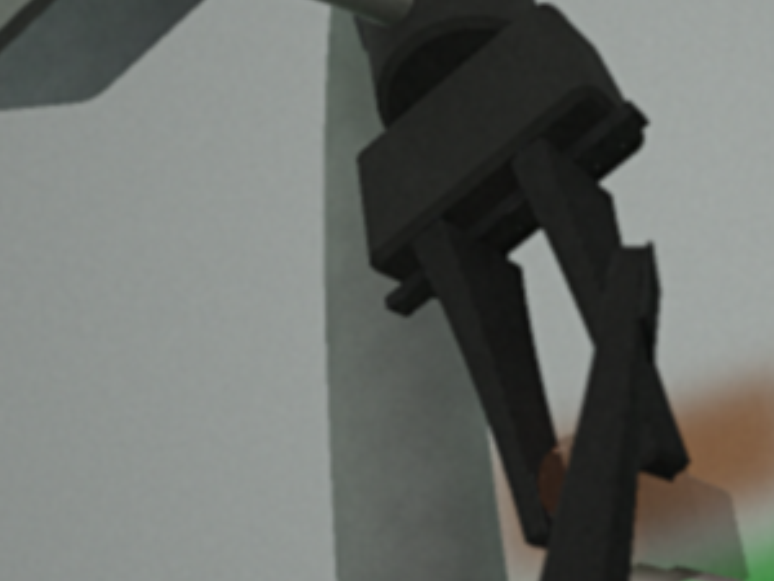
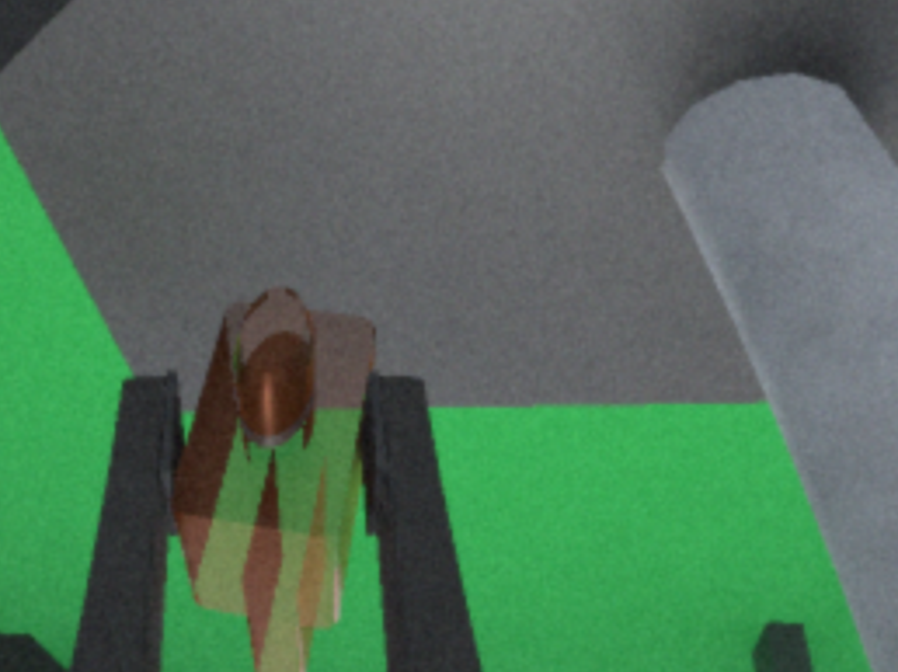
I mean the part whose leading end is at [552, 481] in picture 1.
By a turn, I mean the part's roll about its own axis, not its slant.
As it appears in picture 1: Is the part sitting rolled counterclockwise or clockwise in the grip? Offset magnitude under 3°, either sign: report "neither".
clockwise
